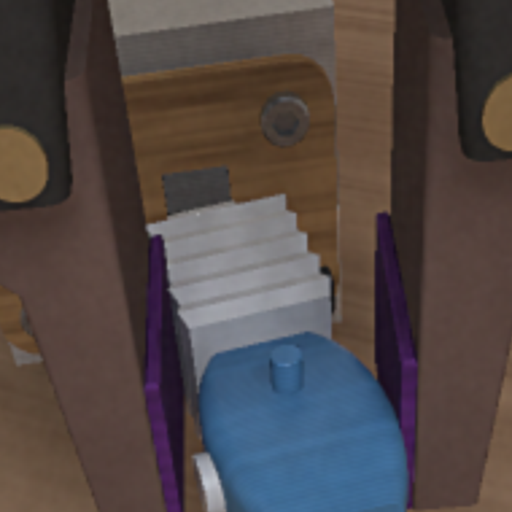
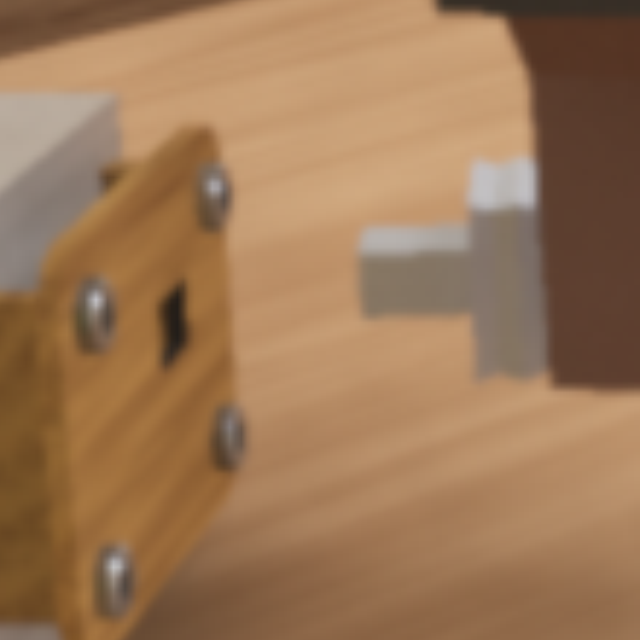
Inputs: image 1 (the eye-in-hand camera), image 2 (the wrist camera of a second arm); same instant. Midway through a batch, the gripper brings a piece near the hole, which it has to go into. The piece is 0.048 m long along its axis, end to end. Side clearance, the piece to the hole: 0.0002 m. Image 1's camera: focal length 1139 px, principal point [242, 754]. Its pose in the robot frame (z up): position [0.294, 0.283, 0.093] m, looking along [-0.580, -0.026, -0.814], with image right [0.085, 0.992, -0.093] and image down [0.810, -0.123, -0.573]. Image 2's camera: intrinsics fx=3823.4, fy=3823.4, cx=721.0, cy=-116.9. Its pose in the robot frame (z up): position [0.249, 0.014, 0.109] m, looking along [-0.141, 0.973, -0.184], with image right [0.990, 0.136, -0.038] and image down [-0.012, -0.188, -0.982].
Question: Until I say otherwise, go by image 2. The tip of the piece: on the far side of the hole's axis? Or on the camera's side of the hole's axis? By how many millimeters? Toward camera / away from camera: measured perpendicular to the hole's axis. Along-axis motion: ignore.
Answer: camera's side, 1.0 mm
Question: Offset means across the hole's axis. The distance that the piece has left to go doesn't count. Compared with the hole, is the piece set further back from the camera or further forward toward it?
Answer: Further forward
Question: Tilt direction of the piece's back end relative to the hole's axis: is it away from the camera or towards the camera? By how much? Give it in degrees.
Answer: away, 9.2°
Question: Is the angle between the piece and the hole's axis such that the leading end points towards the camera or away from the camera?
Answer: towards
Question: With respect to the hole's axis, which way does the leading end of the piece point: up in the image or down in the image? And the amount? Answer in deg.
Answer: down, 2.2°
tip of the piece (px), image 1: [203, 230]
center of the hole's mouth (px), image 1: [197, 193]
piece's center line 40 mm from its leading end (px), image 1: [313, 482]
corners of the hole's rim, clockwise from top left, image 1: [161, 174], [227, 165], [232, 212], [168, 221]
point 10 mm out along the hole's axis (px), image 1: [203, 242]
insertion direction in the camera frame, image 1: [-0.09, -0.81, 0.58]
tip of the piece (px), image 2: [361, 273]
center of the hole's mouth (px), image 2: [173, 325]
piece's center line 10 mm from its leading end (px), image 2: [495, 268]
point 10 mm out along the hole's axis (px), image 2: [302, 325]
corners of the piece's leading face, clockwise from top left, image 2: [363, 227], [365, 292], [359, 319], [356, 253]
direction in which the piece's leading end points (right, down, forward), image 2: [-1.00, 0.03, -0.02]
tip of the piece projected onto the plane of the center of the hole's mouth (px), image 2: [170, 272]
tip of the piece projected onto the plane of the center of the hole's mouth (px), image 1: [194, 157]
